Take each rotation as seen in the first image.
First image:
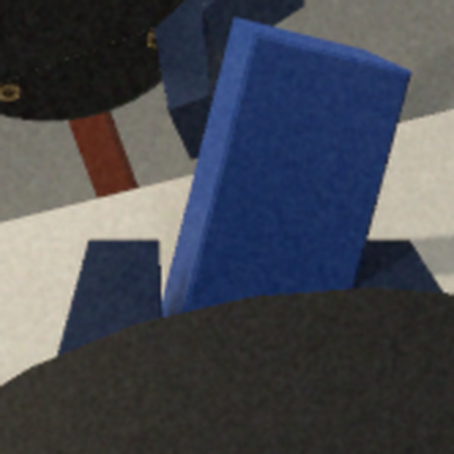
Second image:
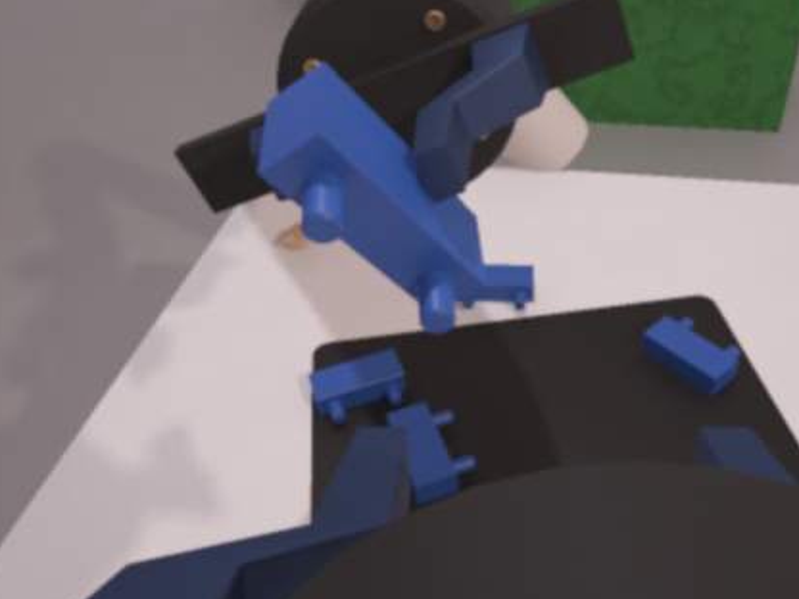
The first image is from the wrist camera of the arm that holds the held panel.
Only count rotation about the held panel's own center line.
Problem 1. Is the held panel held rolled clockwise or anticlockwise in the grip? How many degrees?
clockwise, 14°
